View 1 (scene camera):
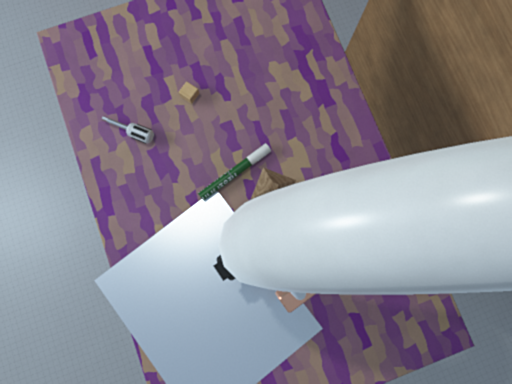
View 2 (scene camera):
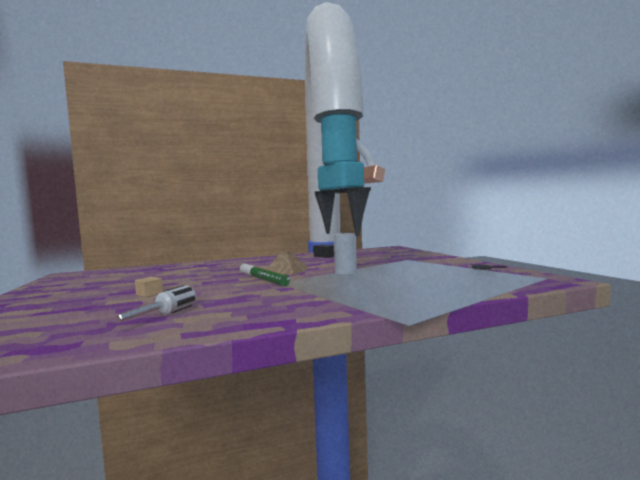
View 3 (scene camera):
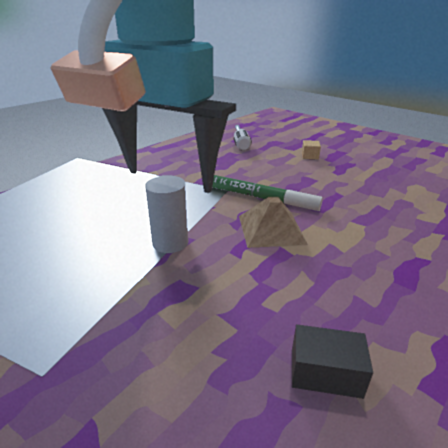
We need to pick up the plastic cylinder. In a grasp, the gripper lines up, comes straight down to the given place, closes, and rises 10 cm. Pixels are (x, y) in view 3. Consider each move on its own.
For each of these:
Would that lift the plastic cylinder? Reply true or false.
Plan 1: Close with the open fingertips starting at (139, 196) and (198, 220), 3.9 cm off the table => true
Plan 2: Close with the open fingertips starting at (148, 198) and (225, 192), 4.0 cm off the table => false
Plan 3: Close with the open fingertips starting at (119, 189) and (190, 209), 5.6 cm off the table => false
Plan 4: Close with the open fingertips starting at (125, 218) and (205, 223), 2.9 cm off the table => true
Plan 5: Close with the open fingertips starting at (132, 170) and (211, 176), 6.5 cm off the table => false
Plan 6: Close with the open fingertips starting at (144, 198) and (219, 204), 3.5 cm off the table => false
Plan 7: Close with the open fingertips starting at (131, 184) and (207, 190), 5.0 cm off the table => false
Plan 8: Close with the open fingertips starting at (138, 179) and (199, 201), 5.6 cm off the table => true
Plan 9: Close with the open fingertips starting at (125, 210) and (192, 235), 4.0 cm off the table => false
